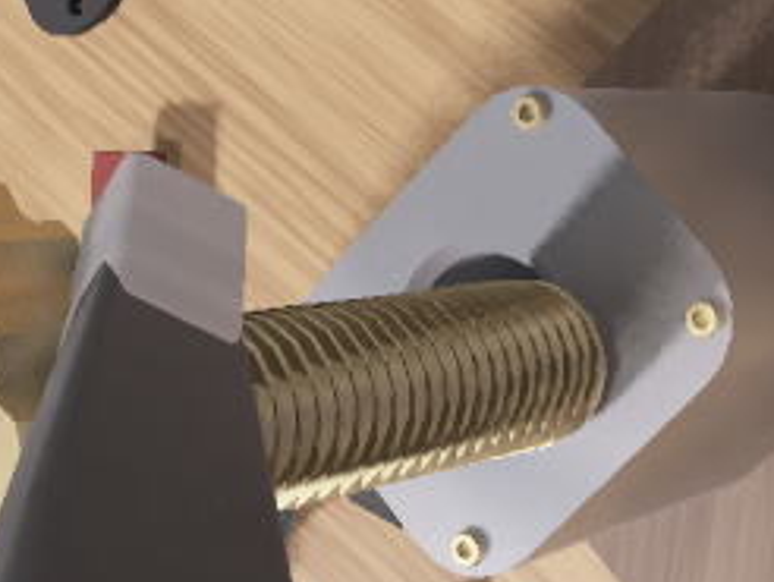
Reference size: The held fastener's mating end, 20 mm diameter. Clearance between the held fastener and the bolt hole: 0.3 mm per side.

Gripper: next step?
Swing the held fastener's back end 2.3 degrees toward the viewer, pivoting on its tip. Move the held fastener 3.7 mm toward the top of the picture and 7.5 mm away from the viewer. Then guide it straight in.
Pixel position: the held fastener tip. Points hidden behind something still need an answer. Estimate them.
[535, 361]
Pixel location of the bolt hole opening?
[482, 339]
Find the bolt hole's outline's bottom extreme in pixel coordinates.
[499, 424]
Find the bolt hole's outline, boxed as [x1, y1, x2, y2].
[410, 254, 558, 425]
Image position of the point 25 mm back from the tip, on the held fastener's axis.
[419, 382]
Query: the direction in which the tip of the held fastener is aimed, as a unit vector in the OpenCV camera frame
[0.55, 0.03, 0.83]
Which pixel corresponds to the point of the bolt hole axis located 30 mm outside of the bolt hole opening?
[349, 363]
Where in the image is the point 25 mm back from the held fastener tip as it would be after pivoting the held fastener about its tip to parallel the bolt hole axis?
[427, 384]
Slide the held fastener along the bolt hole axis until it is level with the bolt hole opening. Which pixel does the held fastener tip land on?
[543, 359]
